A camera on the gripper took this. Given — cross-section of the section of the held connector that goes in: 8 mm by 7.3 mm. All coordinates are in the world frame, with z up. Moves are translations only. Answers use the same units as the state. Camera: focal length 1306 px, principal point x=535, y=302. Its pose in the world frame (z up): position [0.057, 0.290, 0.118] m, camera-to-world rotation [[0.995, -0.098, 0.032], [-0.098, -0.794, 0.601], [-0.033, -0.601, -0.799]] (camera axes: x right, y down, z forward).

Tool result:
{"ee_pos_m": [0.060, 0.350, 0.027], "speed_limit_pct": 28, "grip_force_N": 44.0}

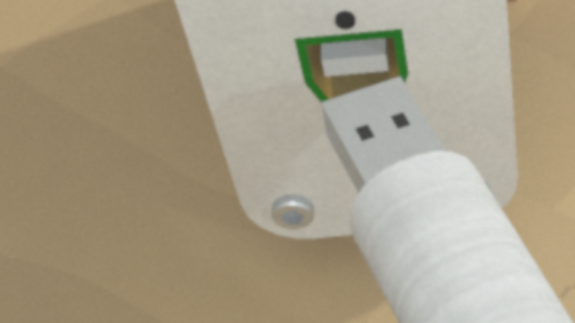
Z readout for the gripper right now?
0.027
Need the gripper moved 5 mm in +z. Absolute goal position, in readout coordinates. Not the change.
[0.060, 0.350, 0.032]
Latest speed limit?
28%
